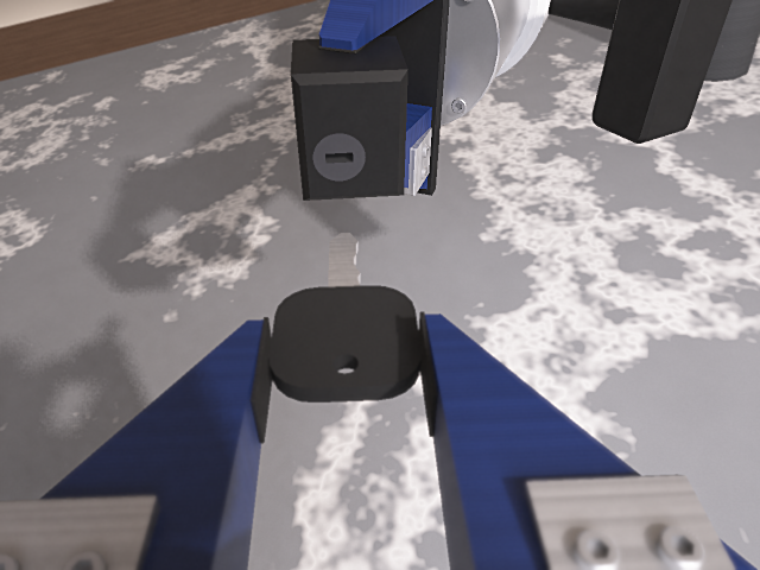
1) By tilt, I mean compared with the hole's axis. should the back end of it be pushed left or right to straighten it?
right

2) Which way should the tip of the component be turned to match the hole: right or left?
Left

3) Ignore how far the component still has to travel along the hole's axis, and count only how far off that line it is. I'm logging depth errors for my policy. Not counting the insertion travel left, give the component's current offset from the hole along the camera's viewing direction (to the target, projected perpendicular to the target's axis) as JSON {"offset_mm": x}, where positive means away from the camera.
{"offset_mm": 4.8}

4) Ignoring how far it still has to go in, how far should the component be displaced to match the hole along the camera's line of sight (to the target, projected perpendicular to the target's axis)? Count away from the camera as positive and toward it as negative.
-4.8 mm

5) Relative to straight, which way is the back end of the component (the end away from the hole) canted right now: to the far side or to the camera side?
Camera side

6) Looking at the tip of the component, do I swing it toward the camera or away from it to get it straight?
Toward
